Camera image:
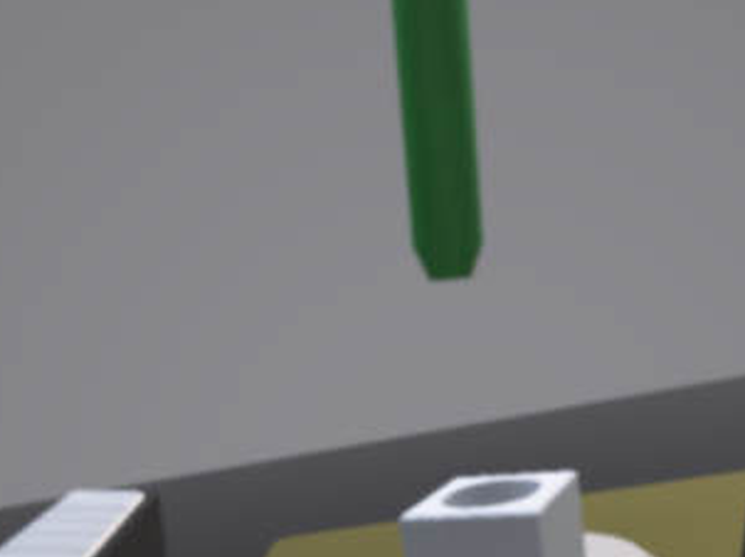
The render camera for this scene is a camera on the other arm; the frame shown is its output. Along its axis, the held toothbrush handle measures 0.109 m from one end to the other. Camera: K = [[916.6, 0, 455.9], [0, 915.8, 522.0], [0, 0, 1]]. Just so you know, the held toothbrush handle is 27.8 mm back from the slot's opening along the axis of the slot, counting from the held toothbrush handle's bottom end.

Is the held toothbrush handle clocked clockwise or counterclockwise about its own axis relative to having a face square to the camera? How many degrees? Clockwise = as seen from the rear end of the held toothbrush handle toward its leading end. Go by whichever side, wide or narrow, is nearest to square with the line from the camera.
18 deg clockwise

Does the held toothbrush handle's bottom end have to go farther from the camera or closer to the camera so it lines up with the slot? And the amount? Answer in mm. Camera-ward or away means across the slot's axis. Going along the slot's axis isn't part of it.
3 mm farther

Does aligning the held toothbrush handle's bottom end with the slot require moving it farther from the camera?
Yes

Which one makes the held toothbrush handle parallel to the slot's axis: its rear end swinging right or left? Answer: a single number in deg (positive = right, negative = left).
-4

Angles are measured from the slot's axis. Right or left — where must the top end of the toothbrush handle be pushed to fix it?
It must be pushed to the left.

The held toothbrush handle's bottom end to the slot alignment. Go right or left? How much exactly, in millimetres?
2 mm right

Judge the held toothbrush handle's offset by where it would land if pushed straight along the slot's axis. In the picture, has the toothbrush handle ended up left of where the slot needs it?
Yes

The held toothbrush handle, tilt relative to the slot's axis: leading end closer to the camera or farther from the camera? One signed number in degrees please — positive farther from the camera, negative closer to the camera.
2

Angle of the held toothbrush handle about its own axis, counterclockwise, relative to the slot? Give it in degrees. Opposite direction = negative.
3

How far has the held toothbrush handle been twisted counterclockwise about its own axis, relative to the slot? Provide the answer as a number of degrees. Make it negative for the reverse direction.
3
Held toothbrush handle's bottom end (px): (450, 279)
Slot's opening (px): (491, 492)
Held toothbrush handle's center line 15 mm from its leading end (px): (440, 147)
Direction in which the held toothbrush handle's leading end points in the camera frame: [0.08, 0.96, 0.28]
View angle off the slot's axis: 77 deg
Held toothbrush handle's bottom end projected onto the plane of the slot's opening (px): (480, 499)
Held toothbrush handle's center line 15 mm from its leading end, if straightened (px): (433, 148)
